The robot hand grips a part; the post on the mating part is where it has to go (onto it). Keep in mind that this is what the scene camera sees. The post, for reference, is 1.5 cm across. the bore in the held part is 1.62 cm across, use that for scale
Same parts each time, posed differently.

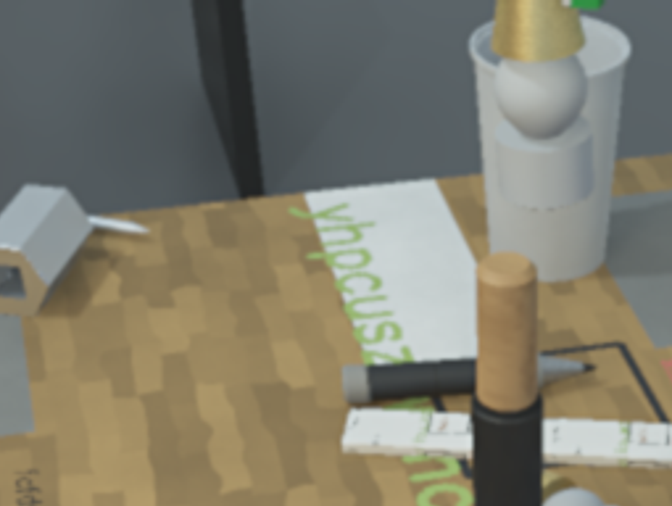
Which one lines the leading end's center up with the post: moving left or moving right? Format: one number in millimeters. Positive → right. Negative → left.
-10
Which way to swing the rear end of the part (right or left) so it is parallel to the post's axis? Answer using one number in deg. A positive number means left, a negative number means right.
-4
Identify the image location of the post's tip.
[506, 262]
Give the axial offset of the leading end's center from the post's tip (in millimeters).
3 mm

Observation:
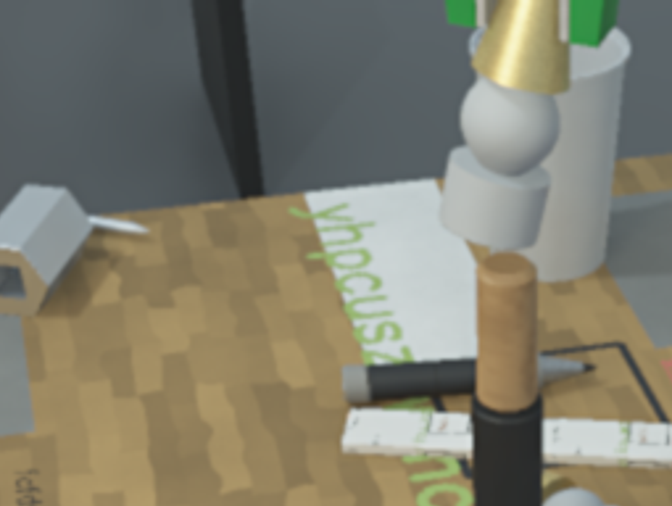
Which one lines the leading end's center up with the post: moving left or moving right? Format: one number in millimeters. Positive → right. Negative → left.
4
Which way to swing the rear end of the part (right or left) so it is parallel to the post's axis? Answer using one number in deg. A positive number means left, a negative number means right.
13
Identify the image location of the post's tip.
[506, 262]
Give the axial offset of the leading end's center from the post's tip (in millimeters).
8 mm
